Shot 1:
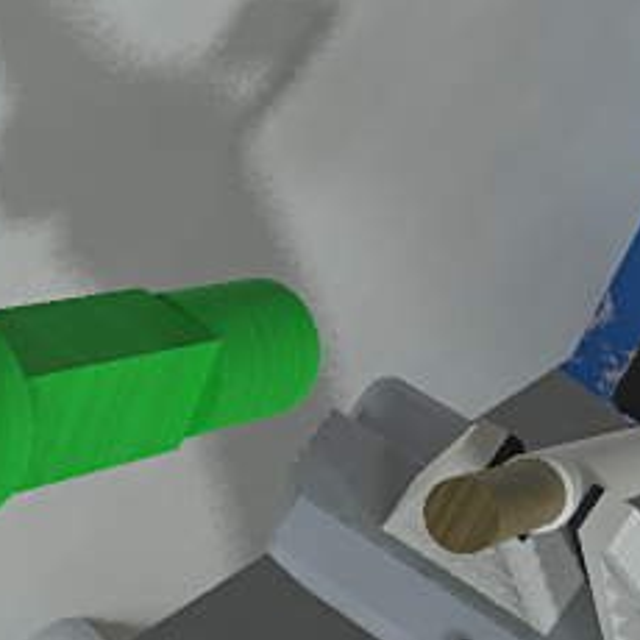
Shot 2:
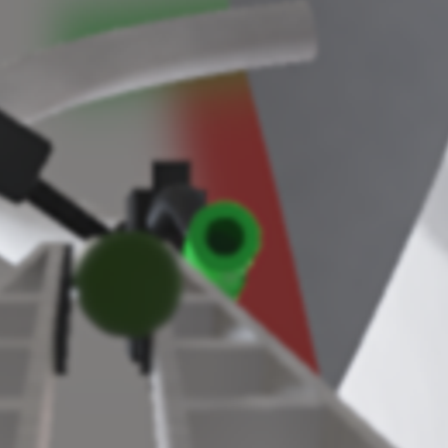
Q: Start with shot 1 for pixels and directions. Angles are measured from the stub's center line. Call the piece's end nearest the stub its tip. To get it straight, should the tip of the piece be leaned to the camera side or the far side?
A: Lean it 12° to the far side.

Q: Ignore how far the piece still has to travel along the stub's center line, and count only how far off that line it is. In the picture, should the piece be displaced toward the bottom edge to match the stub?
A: Yes

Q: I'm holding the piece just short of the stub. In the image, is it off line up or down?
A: up

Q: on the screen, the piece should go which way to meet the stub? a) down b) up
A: a

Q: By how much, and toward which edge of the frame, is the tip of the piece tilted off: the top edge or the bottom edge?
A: 4° toward the top edge

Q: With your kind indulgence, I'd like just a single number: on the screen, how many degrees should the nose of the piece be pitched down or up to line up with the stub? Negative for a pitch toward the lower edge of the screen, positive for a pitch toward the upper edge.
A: -4°

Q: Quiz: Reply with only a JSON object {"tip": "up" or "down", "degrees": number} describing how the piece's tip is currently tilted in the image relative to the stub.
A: {"tip": "up", "degrees": 4}

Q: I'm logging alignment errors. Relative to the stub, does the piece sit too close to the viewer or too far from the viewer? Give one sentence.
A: It sits too far from the viewer.

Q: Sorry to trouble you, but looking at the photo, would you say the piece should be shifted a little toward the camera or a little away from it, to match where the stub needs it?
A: toward

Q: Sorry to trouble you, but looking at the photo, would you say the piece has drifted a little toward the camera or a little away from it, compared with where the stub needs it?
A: away
